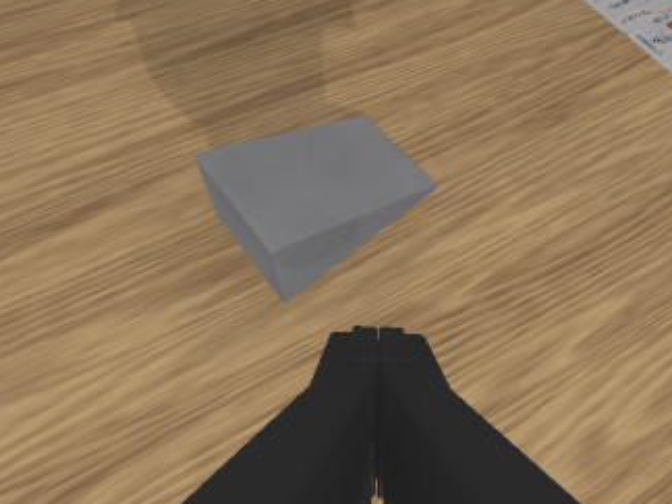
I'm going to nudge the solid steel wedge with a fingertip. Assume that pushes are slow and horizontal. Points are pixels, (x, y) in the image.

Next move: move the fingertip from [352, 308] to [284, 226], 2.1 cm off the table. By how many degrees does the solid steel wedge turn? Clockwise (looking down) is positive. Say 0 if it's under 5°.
27
